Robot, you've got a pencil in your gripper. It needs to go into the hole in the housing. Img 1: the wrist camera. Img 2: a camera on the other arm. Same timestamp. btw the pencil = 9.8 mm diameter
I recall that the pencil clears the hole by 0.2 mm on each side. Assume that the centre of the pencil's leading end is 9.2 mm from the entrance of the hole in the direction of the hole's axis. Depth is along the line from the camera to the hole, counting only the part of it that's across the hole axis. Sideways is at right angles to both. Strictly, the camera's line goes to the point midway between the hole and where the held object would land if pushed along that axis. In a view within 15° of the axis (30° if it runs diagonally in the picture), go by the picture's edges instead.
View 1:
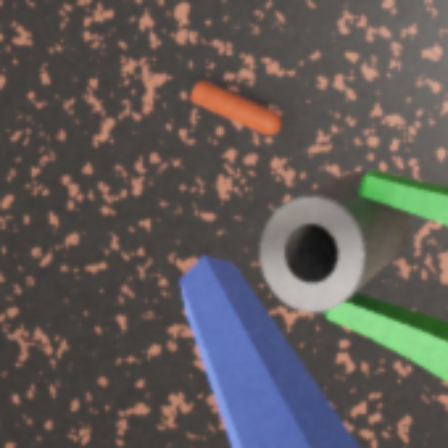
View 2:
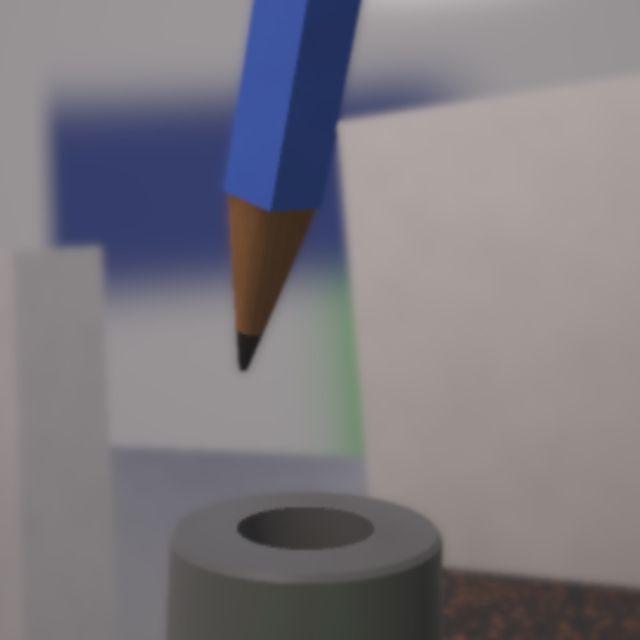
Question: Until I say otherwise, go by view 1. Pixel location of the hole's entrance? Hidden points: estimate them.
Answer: (311, 253)
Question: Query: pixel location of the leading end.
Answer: (199, 265)
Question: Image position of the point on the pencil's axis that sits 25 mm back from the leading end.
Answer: (214, 295)
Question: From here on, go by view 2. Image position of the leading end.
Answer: (243, 369)
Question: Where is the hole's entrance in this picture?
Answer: (305, 526)
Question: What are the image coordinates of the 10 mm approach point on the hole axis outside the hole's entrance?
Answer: (306, 387)
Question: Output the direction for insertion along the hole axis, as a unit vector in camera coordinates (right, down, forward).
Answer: [0.00, 0.99, -0.15]
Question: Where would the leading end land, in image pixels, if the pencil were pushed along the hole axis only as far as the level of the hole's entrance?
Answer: (241, 471)
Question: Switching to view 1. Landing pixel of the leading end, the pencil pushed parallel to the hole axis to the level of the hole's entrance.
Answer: (220, 254)
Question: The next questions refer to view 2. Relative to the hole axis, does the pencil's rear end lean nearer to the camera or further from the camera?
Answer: Nearer
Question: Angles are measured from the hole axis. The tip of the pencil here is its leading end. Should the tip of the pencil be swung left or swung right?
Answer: It should be swung right.
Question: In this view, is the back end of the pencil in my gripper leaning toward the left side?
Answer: No
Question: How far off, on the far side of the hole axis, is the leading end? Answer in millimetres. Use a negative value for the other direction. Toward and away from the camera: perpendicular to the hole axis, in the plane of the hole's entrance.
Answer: 16.8
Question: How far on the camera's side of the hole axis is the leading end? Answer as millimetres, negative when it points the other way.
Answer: -16.8
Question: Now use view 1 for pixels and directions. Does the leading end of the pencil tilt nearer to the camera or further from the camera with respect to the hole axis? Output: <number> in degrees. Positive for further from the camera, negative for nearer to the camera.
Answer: 27
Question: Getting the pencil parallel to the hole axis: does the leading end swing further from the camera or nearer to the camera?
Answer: Nearer
